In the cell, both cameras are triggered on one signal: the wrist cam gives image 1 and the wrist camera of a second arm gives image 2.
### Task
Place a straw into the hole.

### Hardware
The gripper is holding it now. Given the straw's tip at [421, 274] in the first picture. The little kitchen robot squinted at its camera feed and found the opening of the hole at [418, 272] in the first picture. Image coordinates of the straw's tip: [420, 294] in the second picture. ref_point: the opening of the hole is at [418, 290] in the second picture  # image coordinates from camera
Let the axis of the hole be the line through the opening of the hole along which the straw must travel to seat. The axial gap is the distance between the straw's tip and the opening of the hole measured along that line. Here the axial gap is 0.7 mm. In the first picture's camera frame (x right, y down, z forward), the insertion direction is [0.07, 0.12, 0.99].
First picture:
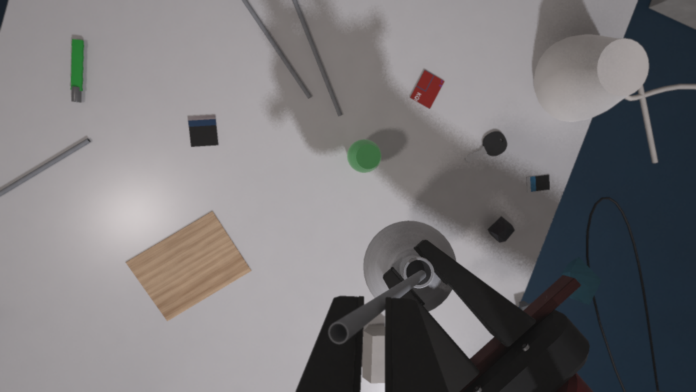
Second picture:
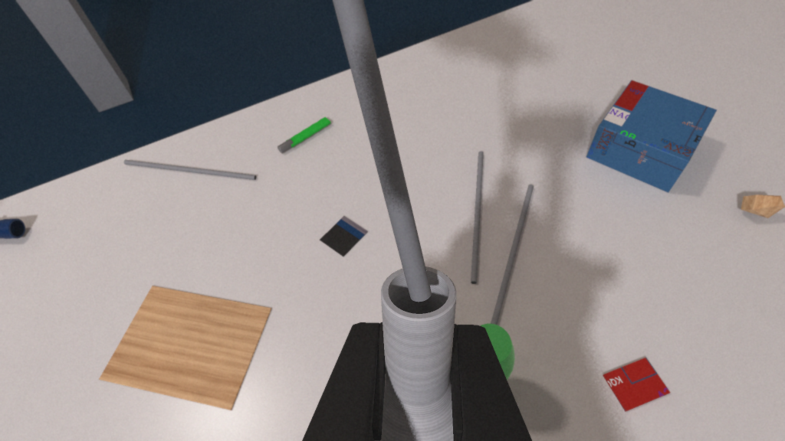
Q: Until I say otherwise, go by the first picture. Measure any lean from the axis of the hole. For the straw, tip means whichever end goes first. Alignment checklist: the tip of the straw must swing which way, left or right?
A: left

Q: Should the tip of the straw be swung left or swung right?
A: It should be swung left.

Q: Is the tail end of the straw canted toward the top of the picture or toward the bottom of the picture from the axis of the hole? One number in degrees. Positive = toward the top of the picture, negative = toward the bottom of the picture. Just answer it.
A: -2

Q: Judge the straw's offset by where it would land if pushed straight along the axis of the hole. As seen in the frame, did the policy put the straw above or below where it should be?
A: Below

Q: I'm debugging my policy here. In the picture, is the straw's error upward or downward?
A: Downward
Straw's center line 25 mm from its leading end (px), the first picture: [414, 279]
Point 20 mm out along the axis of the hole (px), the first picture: [422, 275]
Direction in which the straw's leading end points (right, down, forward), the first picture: [0.30, 0.09, 0.95]
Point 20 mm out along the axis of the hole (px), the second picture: [419, 214]
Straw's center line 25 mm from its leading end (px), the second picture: [394, 187]
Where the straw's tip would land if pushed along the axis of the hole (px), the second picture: [420, 297]
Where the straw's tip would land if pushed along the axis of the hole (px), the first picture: [421, 274]
